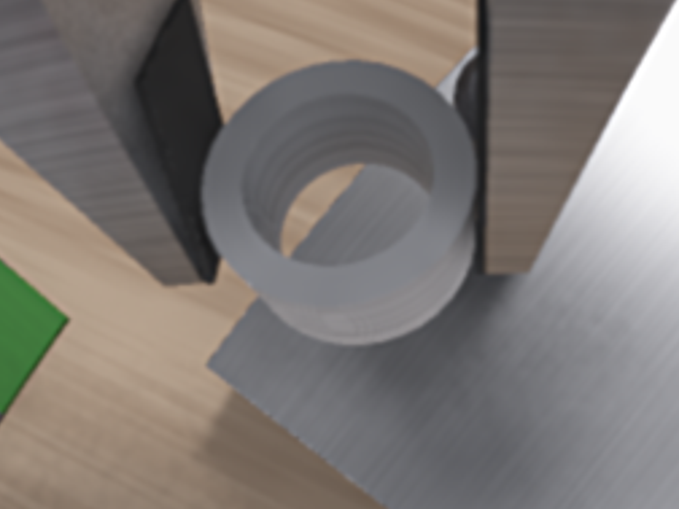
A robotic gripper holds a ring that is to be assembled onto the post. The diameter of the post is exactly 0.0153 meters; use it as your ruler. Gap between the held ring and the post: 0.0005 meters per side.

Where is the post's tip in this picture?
(524, 89)
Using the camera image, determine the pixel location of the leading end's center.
(359, 235)
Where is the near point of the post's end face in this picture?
(530, 137)
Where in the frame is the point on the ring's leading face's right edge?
(473, 223)
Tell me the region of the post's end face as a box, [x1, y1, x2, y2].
[469, 44, 578, 137]
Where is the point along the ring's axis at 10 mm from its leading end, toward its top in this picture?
(346, 201)
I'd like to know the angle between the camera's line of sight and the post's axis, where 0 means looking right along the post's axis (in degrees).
26
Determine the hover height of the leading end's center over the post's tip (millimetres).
2
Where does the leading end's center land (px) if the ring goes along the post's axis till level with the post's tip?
(362, 240)
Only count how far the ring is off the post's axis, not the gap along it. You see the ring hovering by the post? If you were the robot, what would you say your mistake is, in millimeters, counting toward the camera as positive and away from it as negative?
+16 mm
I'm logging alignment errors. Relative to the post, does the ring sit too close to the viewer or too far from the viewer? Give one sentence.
It sits too close to the viewer.
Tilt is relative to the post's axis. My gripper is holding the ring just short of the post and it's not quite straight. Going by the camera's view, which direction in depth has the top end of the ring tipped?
Away from the camera
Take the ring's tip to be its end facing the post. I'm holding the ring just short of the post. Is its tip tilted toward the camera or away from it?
Toward the camera.
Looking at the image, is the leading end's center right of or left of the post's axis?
Left
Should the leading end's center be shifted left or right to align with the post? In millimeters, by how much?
19 mm right
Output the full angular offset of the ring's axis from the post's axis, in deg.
3
